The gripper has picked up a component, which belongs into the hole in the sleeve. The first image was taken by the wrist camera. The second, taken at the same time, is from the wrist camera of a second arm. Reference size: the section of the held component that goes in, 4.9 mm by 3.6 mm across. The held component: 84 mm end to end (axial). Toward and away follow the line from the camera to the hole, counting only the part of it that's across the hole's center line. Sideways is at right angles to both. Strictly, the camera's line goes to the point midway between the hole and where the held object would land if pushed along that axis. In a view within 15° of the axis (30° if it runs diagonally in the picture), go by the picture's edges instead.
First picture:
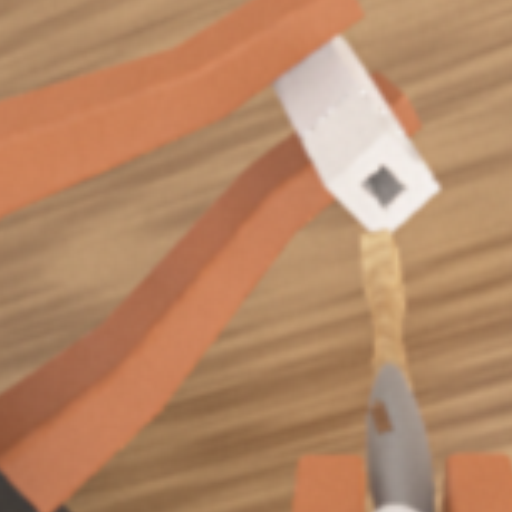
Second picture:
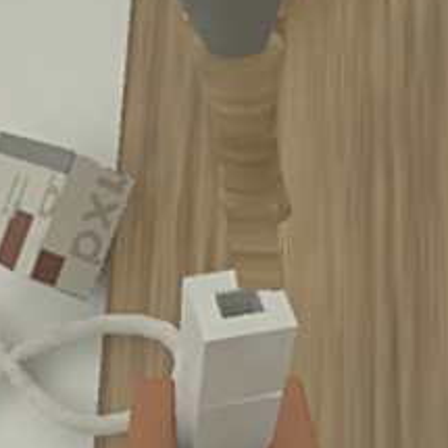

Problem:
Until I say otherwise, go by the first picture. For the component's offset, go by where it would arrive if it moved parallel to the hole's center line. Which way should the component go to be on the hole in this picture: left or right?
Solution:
right
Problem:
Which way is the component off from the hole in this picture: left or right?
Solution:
left
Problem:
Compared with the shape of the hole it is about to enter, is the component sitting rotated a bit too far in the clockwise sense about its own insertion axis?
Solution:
Yes
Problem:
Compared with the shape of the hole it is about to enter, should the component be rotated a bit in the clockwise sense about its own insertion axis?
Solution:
No
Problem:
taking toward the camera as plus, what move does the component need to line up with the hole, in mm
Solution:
+1.5 mm
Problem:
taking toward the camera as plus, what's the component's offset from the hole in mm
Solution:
-1.5 mm
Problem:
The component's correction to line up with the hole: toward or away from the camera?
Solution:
Toward
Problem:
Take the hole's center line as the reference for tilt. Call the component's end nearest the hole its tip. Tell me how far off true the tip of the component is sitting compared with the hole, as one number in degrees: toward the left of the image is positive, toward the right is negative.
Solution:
-10°
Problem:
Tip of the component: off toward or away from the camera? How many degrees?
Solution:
Away, 11°
